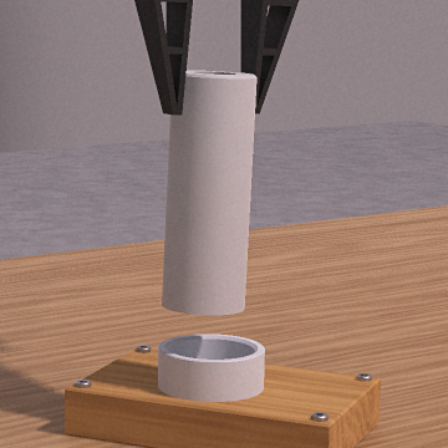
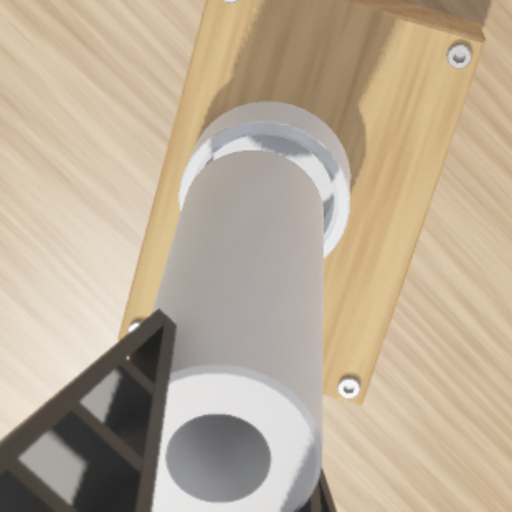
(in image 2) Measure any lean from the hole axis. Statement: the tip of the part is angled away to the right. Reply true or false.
false
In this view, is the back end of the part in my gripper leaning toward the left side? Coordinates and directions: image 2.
No
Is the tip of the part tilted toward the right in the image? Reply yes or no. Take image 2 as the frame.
no
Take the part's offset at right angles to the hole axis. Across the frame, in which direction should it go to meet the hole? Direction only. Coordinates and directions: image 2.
right
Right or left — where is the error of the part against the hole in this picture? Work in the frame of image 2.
Left
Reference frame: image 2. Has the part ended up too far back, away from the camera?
No
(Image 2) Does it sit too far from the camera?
No.
